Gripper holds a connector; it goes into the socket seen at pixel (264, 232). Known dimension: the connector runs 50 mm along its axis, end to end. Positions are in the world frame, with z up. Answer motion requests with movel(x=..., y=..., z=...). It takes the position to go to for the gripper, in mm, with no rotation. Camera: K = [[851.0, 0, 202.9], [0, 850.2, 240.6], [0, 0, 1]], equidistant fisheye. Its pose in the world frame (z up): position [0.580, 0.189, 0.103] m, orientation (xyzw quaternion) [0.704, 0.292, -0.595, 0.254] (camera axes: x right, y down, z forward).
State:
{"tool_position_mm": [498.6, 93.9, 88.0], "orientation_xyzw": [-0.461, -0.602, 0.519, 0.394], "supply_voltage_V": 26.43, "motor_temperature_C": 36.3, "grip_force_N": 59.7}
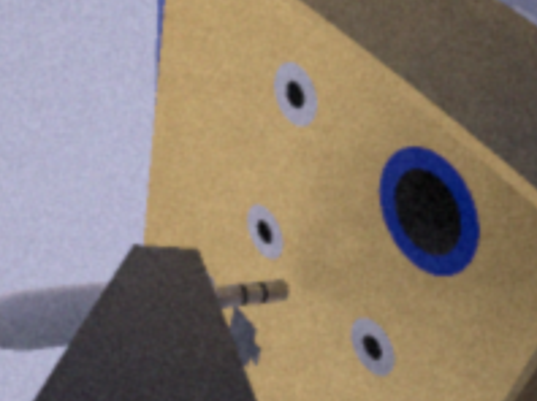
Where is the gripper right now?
[498.6, 93.9, 88.0]
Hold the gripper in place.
movel(x=498.6, y=93.9, z=88.0)
